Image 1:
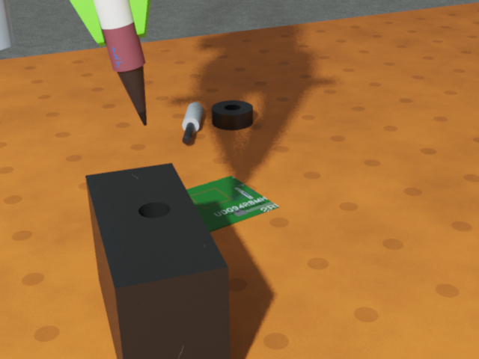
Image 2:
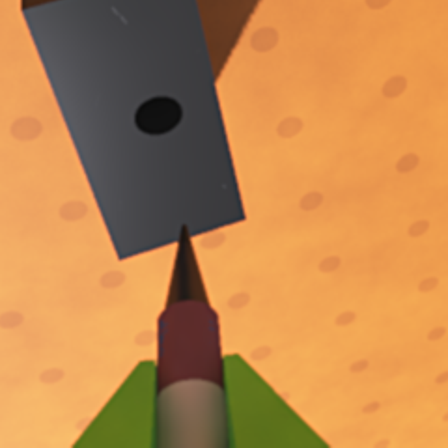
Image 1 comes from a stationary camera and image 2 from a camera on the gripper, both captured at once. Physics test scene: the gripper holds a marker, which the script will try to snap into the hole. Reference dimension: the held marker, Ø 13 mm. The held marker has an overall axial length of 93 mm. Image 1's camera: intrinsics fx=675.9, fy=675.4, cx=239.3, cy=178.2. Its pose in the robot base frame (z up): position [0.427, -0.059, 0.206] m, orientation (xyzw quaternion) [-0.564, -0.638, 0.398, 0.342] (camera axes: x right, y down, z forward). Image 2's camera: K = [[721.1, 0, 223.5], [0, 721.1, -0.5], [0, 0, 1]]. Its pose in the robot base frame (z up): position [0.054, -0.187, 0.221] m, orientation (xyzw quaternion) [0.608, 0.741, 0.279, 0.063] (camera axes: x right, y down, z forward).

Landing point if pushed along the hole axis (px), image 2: (155, 119)
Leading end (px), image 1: (145, 125)
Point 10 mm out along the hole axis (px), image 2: (164, 138)
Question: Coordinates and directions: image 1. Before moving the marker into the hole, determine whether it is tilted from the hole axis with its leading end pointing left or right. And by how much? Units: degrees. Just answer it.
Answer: Right, 10°
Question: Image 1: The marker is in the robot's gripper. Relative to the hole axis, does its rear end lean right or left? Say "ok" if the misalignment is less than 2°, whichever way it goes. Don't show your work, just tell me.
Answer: Left
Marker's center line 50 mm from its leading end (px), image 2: (192, 442)
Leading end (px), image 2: (184, 226)
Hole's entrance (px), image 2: (158, 115)
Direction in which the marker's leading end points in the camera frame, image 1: [0.18, 0.87, 0.45]
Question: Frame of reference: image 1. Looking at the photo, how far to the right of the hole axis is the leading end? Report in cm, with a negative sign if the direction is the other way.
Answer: -0.08
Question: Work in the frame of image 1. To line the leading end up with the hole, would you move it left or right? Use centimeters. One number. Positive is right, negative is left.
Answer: 0.08
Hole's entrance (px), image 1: (154, 209)
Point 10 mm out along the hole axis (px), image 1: (152, 189)
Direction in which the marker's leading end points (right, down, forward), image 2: [-0.08, -0.50, 0.86]
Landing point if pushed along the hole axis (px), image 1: (152, 211)
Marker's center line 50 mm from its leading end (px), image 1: (112, 4)
